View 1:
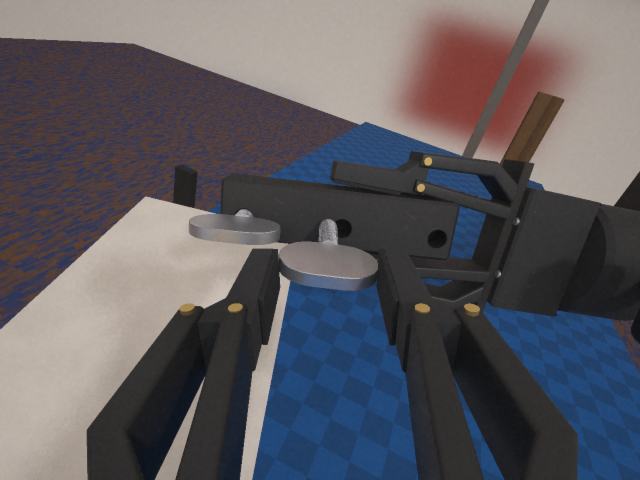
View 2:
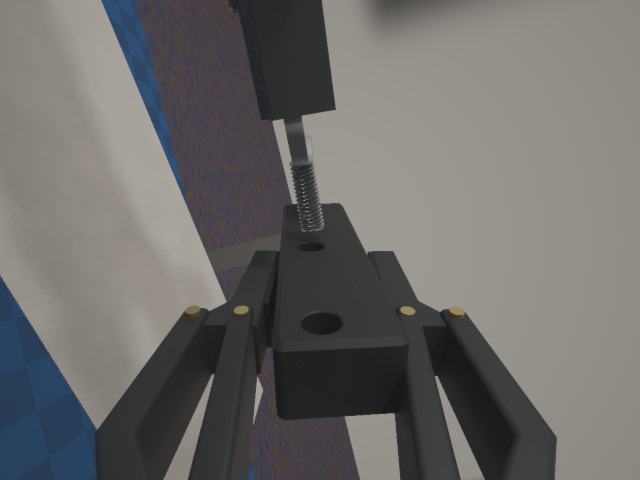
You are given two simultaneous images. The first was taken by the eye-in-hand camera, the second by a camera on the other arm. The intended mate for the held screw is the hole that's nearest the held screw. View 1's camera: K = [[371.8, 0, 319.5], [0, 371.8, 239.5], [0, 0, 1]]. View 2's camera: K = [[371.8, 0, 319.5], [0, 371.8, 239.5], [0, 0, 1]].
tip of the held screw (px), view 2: x=313, y=228

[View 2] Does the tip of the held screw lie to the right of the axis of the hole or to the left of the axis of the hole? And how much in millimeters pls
right, 0.9 mm

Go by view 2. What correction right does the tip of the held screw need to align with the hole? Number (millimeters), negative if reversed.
-0.9
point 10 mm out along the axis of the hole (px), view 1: x=343, y=233
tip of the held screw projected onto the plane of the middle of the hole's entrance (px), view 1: x=327, y=225

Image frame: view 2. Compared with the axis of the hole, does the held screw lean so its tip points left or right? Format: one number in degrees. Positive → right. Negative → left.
9

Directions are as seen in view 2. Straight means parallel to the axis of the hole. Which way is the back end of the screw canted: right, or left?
It's canted left.
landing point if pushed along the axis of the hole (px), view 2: x=313, y=239
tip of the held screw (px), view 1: x=328, y=227
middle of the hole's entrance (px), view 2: x=311, y=246
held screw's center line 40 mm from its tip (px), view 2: x=295, y=130
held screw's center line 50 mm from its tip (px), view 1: x=328, y=271
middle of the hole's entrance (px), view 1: x=341, y=229
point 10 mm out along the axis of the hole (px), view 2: x=310, y=222

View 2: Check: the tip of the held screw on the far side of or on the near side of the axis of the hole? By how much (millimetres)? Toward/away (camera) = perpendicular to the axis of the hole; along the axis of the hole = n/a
far side, 8.2 mm

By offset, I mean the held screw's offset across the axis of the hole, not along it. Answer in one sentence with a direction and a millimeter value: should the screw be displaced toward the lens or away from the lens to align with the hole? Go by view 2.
It should be displaced 8.2 mm toward the lens.
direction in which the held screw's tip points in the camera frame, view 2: [0.16, 0.93, 0.34]
